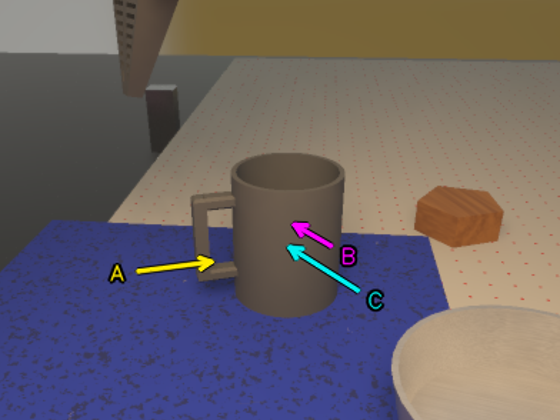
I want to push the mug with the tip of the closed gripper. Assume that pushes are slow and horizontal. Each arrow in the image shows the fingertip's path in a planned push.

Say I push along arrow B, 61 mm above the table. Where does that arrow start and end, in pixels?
From [330, 245] to [294, 224]

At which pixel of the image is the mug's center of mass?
[278, 242]

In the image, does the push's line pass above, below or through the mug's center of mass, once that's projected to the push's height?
Through it

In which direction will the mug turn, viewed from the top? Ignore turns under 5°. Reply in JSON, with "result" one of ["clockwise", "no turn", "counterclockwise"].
{"result": "no turn"}
